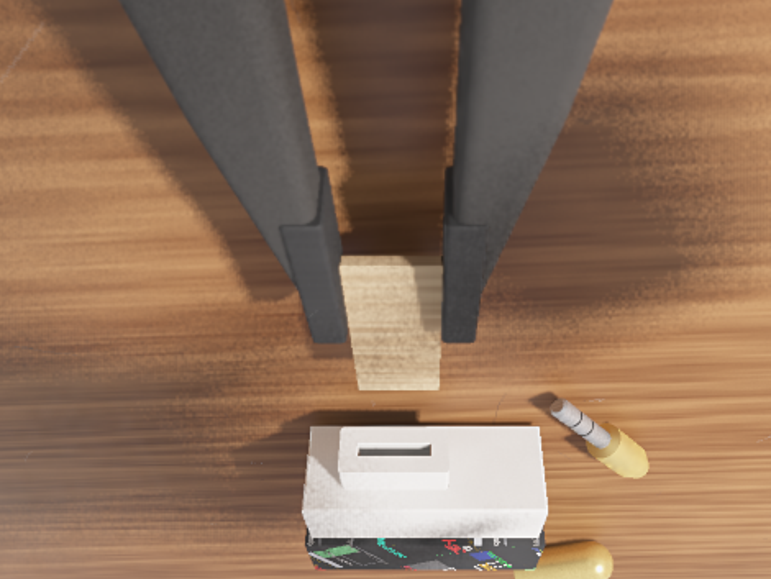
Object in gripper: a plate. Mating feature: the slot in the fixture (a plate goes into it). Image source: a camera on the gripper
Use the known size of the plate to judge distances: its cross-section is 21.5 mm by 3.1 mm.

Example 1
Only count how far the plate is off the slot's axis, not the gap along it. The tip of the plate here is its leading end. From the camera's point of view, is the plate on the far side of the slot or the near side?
The far side

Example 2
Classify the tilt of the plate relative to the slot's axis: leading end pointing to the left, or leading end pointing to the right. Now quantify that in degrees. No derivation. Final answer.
0 degrees

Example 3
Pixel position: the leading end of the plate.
[399, 386]

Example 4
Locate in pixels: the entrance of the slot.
[394, 449]

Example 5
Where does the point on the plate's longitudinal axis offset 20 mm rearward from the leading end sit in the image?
[396, 342]

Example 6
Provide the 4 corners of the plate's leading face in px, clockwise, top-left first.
[359, 381], [438, 381], [439, 391], [359, 391]

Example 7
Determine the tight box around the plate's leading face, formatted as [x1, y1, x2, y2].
[359, 381, 439, 391]

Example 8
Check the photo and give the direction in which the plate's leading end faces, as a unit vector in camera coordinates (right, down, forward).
[0.00, 0.56, 0.83]

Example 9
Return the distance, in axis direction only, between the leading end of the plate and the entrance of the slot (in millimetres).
32.8

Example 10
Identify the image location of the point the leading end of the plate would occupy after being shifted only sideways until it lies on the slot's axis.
[389, 393]

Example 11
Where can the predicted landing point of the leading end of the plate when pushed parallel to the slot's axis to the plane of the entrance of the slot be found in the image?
[402, 442]
